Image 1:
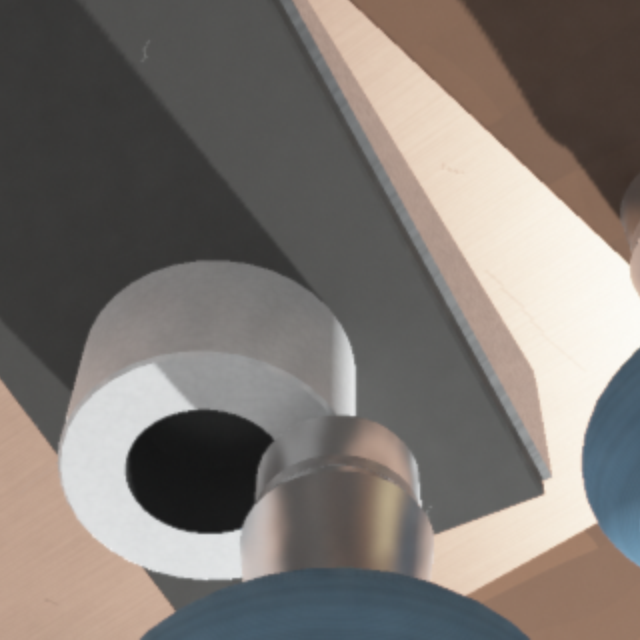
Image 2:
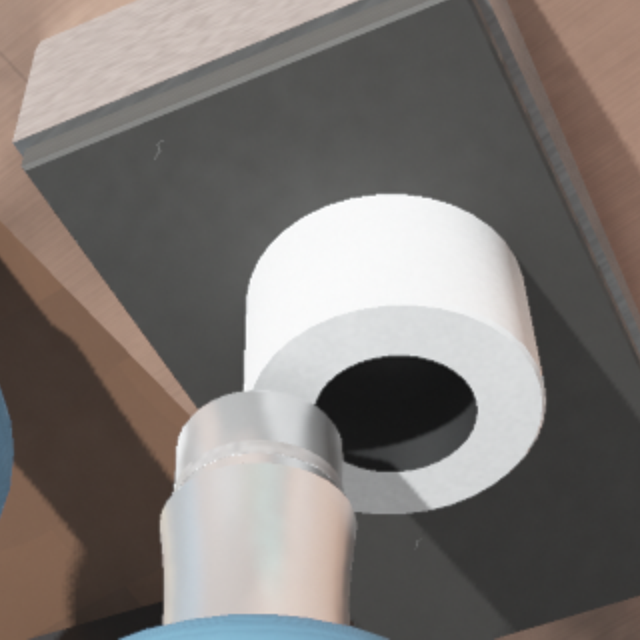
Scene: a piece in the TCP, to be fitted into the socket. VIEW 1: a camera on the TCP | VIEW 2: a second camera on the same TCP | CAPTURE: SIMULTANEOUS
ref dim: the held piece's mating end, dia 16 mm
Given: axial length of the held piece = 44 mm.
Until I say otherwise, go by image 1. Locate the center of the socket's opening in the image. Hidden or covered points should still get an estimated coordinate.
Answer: (206, 473)
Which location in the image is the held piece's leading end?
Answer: (338, 476)
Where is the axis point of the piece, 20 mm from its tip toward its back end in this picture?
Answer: (336, 625)
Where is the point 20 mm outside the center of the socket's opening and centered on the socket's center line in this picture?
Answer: (186, 624)
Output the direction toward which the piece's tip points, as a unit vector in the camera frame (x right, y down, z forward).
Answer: [-0.03, -0.46, 0.89]
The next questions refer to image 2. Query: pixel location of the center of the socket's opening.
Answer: (395, 415)
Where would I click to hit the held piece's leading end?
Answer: (260, 444)
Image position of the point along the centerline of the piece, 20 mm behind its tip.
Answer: (256, 619)
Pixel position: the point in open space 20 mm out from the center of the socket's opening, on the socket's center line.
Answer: (409, 581)
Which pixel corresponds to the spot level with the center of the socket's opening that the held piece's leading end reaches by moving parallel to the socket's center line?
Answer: (260, 426)
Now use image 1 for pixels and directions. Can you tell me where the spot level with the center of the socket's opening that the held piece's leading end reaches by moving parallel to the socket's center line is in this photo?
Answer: (338, 461)
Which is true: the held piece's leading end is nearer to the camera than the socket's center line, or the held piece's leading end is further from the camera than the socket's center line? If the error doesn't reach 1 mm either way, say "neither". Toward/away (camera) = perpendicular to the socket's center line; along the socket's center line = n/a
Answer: nearer
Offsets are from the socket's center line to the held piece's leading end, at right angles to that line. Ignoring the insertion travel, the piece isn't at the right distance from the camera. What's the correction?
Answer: Move it farther from the camera.
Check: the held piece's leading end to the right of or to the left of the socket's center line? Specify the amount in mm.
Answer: right, 13.1 mm
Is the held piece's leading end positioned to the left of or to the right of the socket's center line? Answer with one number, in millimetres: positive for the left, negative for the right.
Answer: -13.1
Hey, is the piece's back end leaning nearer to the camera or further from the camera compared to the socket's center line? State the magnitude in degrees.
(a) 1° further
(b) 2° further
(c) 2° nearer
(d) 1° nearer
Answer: c
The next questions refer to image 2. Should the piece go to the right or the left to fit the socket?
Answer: It should go to the right.
